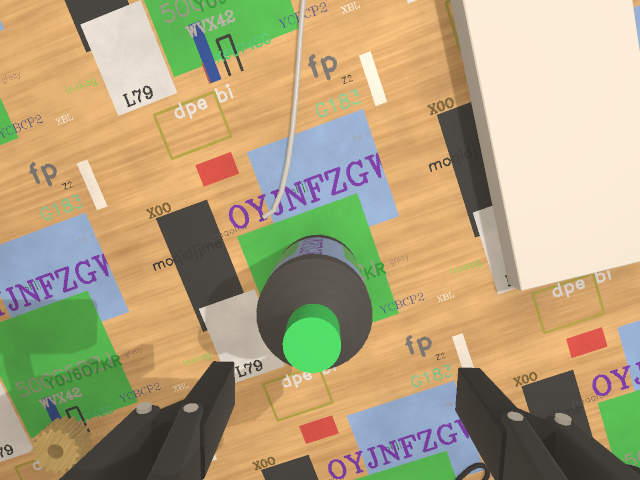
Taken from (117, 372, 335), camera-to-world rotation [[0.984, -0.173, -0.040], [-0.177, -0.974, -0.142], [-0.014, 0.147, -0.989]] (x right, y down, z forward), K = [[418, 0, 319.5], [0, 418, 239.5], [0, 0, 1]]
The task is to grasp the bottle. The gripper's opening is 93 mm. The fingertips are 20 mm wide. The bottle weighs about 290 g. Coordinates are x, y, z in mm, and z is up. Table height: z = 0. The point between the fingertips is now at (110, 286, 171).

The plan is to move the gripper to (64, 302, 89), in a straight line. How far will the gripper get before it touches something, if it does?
About 71 mm

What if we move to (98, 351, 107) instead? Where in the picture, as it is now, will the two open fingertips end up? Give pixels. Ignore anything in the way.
(214, 221) and (383, 224)

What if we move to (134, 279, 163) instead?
(295, 380) and (509, 385)
